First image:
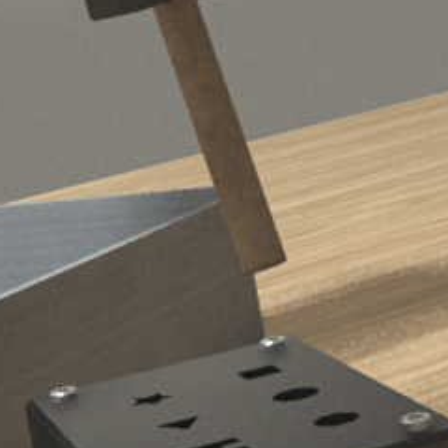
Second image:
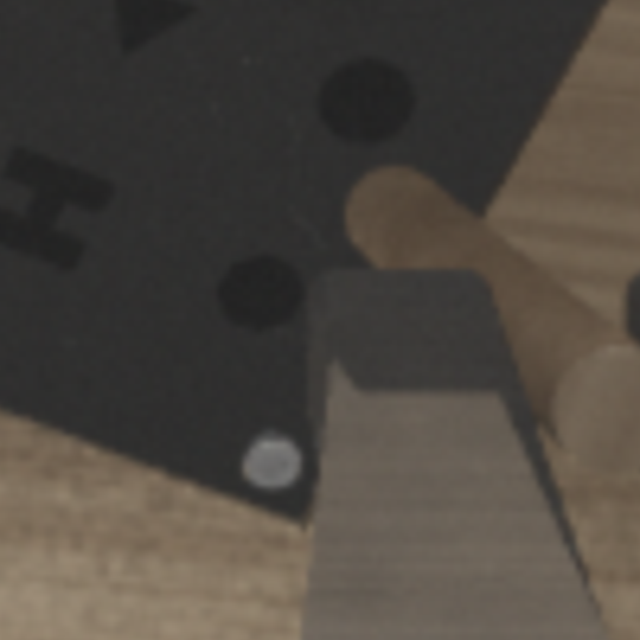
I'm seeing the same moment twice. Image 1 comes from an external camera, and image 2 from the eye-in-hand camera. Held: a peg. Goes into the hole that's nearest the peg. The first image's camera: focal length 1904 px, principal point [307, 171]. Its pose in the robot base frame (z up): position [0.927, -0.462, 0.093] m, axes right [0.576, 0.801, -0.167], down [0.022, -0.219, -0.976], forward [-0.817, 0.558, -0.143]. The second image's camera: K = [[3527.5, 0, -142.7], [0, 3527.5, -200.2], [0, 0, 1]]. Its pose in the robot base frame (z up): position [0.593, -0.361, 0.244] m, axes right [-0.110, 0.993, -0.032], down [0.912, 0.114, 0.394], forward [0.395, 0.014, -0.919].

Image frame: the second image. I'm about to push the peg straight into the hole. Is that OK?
No. Tilt the peg's rear end 9° left and 19° farther from the camera, pivoting on its tip. Shift the peg 1.6 mm farther from the camera. Then push it straight in.
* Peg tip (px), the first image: [265, 267]
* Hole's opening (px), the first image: [295, 394]
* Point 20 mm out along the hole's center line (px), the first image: [271, 257]
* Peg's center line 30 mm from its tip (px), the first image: [197, 71]
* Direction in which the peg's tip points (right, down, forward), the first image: [0.33, 0.93, -0.17]
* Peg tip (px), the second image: [394, 214]
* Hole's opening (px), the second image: [366, 101]
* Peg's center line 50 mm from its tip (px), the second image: [586, 382]
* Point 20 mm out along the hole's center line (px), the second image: [396, 247]
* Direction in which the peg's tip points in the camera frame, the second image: [-0.04, -0.05, 1.00]
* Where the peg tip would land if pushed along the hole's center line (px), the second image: [365, 81]
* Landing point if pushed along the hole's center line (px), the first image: [287, 393]

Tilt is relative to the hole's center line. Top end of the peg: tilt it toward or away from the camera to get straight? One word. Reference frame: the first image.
toward

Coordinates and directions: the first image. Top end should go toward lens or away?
toward

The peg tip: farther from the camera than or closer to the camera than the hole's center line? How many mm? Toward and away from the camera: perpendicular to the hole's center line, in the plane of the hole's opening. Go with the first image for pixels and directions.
Farther, 1.2 mm
